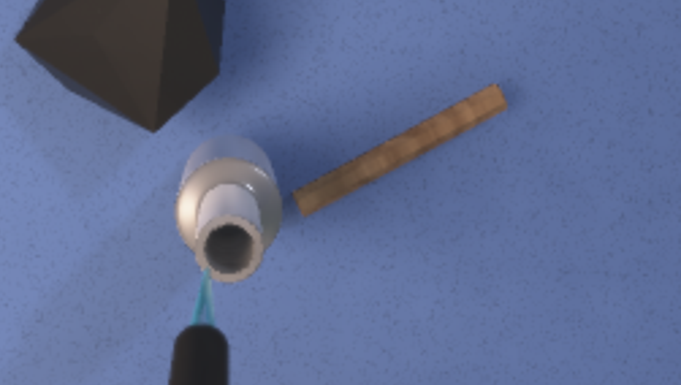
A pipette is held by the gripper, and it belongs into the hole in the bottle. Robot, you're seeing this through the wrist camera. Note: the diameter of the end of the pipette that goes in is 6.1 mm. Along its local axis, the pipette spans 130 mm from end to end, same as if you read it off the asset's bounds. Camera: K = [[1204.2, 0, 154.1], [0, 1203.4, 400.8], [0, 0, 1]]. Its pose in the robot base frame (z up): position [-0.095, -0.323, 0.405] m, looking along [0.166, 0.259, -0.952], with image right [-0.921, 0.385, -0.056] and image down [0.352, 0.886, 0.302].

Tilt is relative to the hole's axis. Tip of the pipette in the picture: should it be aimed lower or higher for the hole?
lower
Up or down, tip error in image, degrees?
Up 4°
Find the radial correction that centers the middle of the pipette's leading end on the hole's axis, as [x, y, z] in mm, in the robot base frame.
[-5.4, -0.1, 0.0]
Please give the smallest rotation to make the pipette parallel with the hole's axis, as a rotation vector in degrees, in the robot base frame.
[4, -2, 0]
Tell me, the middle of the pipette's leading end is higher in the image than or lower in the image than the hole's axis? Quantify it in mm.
lower, 2.1 mm
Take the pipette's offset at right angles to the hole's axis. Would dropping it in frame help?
No
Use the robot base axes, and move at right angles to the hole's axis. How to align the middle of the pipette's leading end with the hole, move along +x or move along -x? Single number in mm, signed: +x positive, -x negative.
-5.4
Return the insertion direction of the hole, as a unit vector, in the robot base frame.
[0.00, 0.00, -1.00]
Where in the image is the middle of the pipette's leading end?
(207,270)
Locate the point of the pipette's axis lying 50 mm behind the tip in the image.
(201,342)
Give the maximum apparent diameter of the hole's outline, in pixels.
51 px
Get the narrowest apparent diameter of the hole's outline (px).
50 px
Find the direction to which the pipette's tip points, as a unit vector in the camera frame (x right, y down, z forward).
[0.06, -0.37, 0.93]
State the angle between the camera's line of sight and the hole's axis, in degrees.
10 deg
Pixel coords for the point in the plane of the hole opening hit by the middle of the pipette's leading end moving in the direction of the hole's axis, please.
(208,258)
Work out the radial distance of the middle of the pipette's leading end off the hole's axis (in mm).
5.4 mm
